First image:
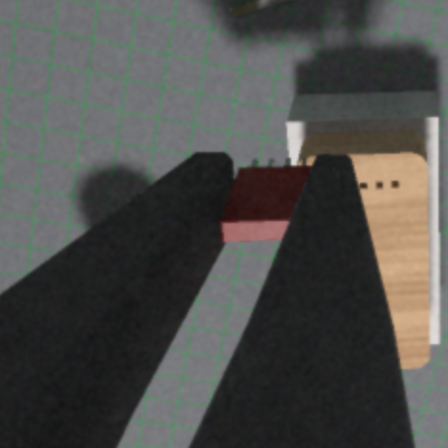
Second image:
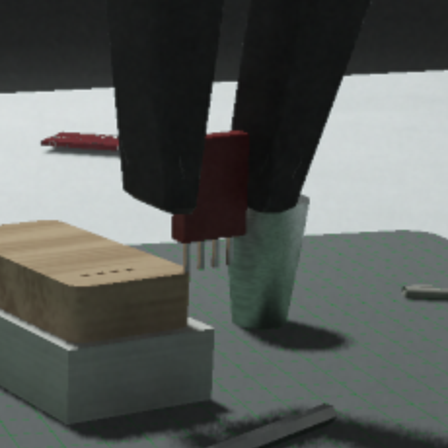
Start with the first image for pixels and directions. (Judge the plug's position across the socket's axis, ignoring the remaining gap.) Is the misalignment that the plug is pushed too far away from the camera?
No
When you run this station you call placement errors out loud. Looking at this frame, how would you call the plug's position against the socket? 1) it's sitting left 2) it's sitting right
1
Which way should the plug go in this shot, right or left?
It should go right.
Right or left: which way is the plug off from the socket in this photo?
It's off to the left.
